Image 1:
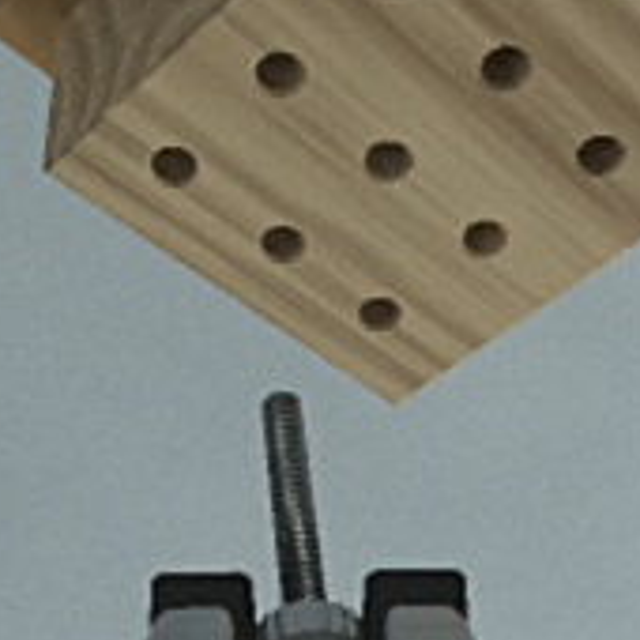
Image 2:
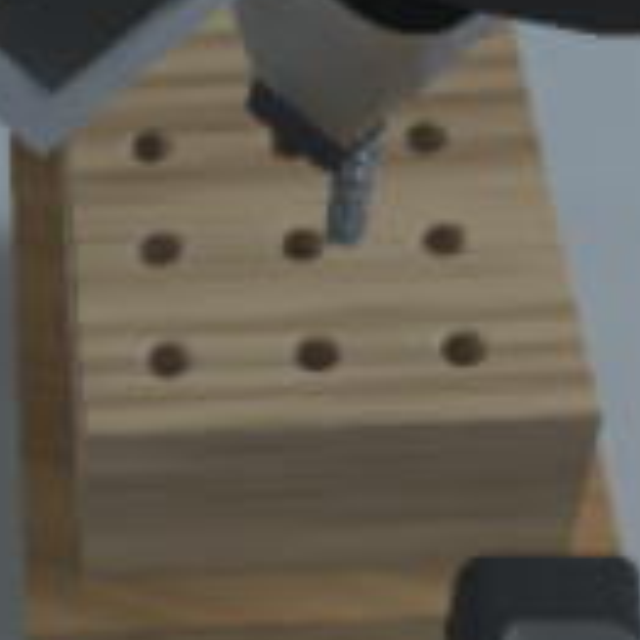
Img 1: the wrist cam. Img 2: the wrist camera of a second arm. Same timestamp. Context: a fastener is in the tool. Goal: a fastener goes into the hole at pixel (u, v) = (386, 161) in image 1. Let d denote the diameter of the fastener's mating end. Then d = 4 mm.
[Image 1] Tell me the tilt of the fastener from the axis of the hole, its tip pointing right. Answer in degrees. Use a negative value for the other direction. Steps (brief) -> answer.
Tip at (281, 403)
20 mm back along its center line: (301, 576)
If it were straight, that would be at (289, 577)
The difference has a component of 12.0 px right
At about 11.67 px/mm, that's 12.0 / 11.67 = 1.0 mm
Its rear end leans asin(1.0 / 20) = 3° that way, so its tip points left
Answer: -3

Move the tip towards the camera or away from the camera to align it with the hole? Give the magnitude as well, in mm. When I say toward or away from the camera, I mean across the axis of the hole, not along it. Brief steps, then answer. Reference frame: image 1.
Image 1: tip at (281, 403), hole at (386, 161)
Image 2: tip at (344, 234), hole at (300, 242)
Let g be the gap along the axis, d the offset away from image 1's camera, and s the offset to the right in image 1
s ≈ -12.1 mm
In image 1 it looks 21.0 mm out along the axis: 0.63 g + 0.78 d + 0.05 s = 21.0
In image 2 it looks 1.1 mm out along the axis: 0.67 g - 0.38 d + 0.63 s = 1.1
Solving: g = 19.7 mm, d = 11.8 mm
Answer: 11.8 mm towards
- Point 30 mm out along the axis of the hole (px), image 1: (416, 387)
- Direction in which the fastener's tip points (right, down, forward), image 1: [-0.09, -0.74, 0.66]
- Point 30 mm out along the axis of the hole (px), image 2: (319, 28)
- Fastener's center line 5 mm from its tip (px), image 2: (350, 196)
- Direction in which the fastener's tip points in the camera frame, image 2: [-0.06, 0.69, 0.72]
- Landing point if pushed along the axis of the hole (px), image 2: (329, 369)
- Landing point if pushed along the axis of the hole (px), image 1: (274, 262)
